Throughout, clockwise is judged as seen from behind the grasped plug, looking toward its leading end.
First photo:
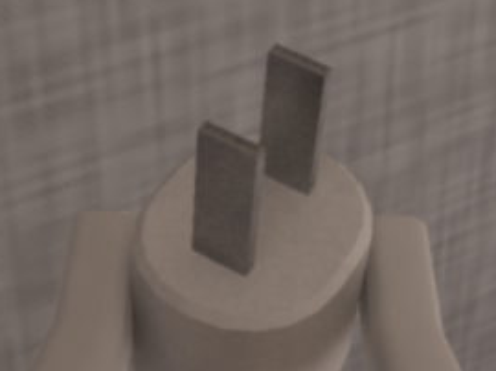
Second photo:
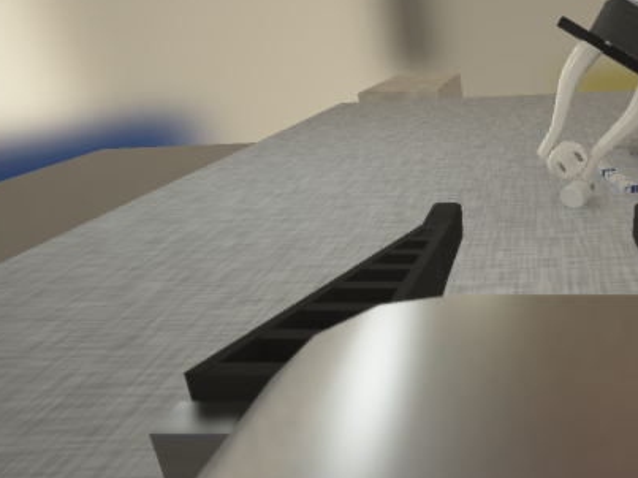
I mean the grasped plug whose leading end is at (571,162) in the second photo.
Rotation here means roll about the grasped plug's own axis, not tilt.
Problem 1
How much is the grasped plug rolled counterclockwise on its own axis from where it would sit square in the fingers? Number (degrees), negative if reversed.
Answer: 30
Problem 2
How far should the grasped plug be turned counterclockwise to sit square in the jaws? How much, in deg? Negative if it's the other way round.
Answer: -30
